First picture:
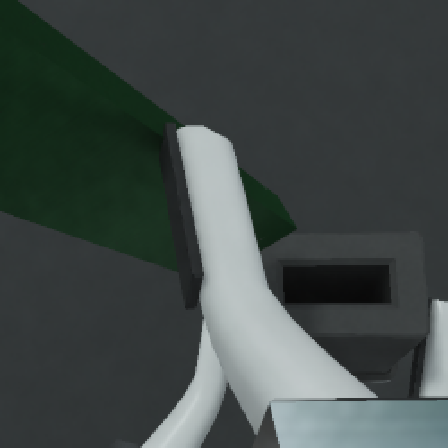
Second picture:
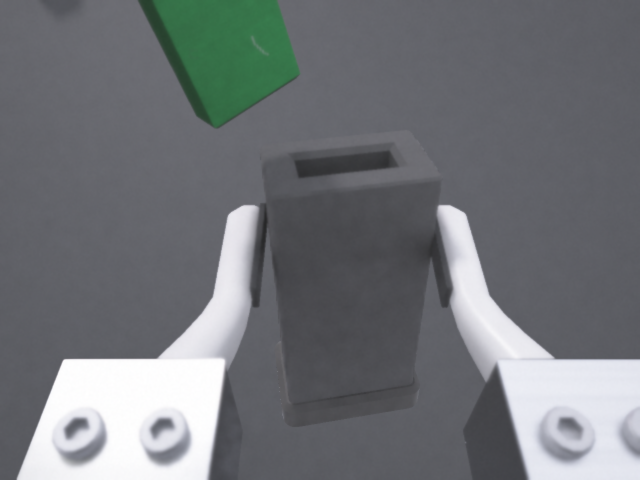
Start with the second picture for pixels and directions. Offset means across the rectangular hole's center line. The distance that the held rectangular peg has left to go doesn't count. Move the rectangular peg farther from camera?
No
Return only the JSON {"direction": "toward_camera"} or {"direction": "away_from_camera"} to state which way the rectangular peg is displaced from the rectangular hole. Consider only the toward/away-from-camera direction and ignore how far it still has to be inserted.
{"direction": "away_from_camera"}
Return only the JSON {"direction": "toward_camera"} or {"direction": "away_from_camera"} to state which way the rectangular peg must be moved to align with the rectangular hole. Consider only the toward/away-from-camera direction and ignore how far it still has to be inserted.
{"direction": "toward_camera"}
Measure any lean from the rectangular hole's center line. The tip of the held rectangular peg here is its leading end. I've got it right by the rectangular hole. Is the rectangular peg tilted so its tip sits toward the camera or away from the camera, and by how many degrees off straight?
Tip away from the camera, 7°
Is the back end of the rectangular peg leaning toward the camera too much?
Yes
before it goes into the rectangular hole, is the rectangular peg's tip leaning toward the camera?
no
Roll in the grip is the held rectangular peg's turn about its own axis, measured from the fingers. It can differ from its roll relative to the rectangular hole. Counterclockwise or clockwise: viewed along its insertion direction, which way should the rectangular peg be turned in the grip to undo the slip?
It should be turned clockwise in the grip.
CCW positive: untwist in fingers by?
-26°
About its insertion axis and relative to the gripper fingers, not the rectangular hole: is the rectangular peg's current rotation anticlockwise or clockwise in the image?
anticlockwise
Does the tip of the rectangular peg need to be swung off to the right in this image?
No.
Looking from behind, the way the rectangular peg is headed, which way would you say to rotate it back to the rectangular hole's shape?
Clockwise.
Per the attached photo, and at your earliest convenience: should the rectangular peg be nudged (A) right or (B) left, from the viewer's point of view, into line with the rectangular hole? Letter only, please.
A
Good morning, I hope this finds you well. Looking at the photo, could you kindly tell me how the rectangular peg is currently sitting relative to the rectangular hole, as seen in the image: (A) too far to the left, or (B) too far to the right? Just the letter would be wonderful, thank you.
A
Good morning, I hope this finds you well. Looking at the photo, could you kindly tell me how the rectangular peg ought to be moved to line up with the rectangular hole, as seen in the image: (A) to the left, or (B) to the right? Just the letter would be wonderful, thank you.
B
